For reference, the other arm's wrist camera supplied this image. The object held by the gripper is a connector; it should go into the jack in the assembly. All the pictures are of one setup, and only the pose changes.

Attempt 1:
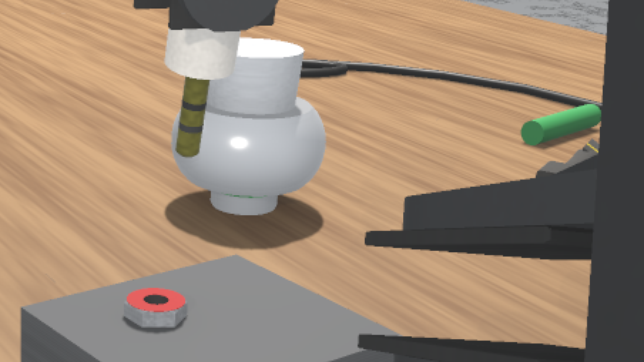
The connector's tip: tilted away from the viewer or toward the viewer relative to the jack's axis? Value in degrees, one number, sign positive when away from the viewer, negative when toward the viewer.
10.9
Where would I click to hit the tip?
[186, 153]
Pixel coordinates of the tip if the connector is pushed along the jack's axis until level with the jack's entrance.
[179, 296]

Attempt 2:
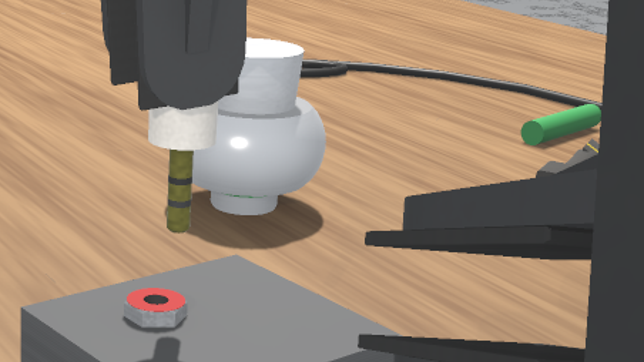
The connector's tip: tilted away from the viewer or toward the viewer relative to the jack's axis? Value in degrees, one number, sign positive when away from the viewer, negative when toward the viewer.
0.7
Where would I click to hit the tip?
[177, 230]
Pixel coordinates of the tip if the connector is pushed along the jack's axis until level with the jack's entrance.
[174, 297]

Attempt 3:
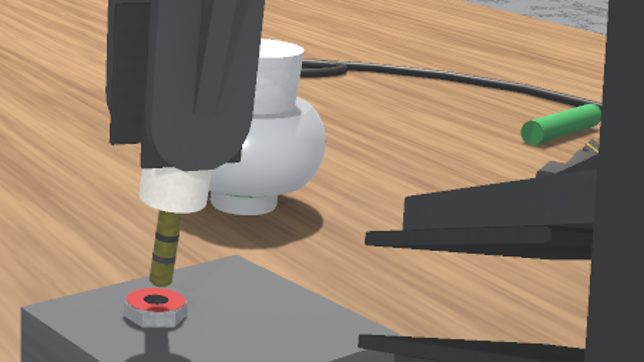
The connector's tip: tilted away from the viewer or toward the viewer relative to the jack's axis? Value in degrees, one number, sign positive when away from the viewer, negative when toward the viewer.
4.9
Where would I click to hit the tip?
[160, 283]
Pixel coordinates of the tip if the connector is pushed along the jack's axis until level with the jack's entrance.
[159, 303]

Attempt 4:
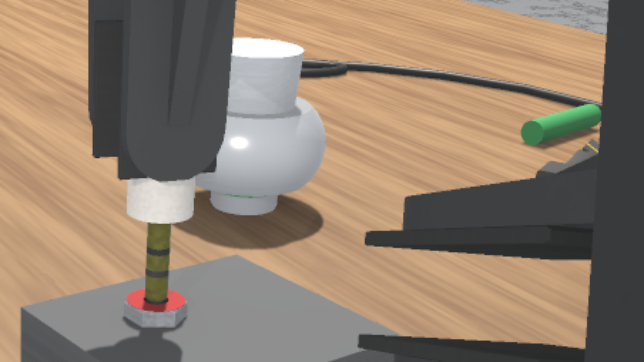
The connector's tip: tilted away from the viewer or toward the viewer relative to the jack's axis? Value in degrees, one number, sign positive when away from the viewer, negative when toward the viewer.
0.0
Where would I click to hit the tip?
[156, 298]
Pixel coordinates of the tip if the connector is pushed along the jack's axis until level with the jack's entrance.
[156, 299]
